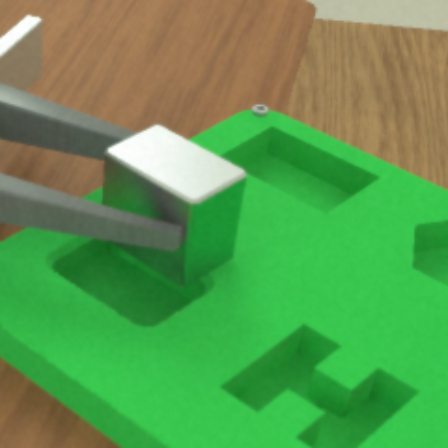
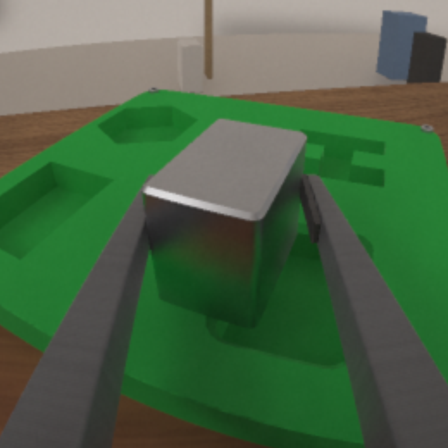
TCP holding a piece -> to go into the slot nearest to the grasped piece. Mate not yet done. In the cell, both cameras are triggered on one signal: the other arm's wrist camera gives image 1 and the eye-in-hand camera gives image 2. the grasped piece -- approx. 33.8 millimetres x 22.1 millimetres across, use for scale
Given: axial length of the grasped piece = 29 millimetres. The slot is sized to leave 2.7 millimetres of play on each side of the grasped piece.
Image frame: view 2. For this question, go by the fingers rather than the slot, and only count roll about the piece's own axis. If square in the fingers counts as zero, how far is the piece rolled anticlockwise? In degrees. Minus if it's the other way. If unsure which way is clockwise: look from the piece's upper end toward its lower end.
-22
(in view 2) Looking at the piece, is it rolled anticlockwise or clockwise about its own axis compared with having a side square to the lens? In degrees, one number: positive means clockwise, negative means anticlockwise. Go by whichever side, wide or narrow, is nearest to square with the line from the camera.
22
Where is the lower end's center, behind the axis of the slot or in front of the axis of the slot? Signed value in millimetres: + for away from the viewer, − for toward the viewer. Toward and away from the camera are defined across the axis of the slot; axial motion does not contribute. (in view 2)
3.6
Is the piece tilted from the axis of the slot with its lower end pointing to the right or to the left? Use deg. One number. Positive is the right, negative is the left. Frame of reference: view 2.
0
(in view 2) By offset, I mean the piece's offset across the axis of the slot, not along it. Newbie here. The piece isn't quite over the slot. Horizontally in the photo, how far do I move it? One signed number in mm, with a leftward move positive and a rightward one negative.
-15.1 mm
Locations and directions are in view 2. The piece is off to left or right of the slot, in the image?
Left
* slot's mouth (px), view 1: (129, 271)
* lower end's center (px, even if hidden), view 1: (165, 247)
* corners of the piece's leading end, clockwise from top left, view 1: (101, 236), (149, 210), (231, 258), (182, 288)
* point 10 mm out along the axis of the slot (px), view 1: (131, 242)
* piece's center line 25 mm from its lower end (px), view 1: (173, 172)
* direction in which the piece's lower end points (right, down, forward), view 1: [-0.01, 0.71, 0.70]
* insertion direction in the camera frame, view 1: [-0.01, 0.71, 0.70]
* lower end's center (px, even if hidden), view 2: (234, 265)
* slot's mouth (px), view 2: (299, 281)
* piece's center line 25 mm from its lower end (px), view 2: (234, 173)
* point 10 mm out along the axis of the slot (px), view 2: (304, 248)
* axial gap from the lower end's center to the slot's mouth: 0.3 mm
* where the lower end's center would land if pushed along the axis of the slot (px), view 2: (234, 266)
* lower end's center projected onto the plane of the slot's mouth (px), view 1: (165, 248)
